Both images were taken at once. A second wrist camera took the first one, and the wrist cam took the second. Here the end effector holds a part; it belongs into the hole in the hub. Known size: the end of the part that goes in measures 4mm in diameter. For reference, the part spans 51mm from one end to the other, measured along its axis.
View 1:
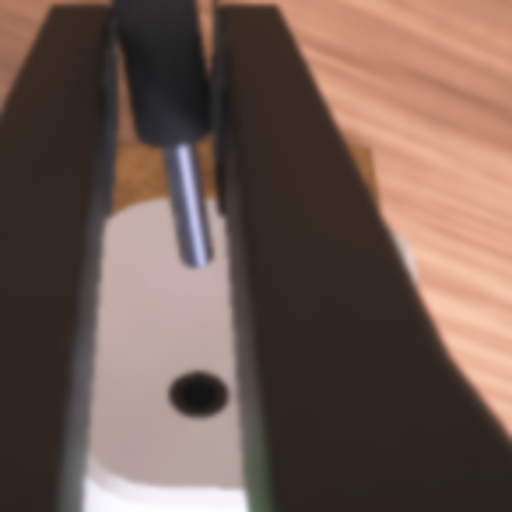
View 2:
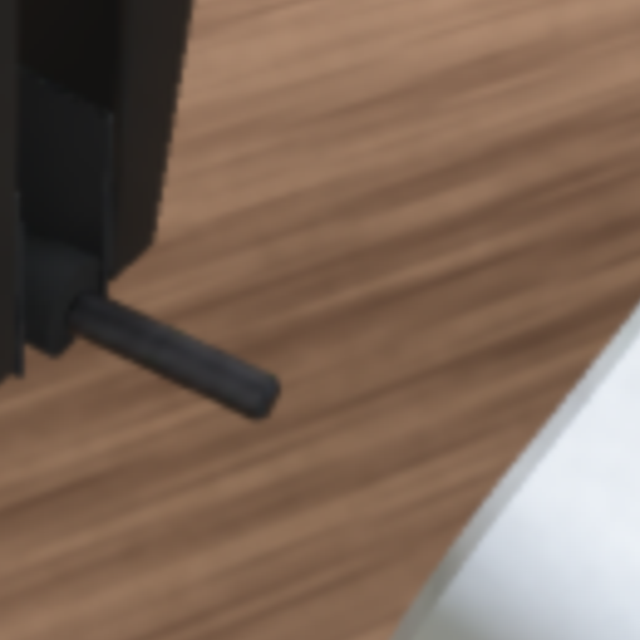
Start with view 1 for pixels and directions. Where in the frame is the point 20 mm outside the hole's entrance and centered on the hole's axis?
(201,272)

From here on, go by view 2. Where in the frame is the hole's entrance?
(485,530)

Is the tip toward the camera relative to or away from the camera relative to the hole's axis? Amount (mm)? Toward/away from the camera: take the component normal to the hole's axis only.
2 mm away

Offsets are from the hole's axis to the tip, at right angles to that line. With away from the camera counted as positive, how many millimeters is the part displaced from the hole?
2 mm

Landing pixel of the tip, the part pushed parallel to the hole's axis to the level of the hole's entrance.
(473,549)

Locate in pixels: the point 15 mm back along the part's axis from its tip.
(106,323)

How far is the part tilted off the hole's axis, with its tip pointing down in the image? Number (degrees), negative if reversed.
-10

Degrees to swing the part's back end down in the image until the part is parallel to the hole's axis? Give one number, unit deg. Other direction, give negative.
-10

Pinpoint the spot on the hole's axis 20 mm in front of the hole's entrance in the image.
(274,377)

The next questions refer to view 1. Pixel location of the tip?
(197,261)

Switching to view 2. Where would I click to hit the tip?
(272,402)

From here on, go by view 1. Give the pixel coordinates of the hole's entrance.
(199,394)

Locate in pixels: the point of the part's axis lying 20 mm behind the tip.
(172,111)

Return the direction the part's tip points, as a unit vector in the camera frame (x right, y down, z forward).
[0.15, 0.87, 0.47]

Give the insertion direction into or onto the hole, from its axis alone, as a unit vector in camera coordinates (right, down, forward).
[0.00, 0.82, 0.57]

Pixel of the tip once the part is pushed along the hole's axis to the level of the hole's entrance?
(196,379)

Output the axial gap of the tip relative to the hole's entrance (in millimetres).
19
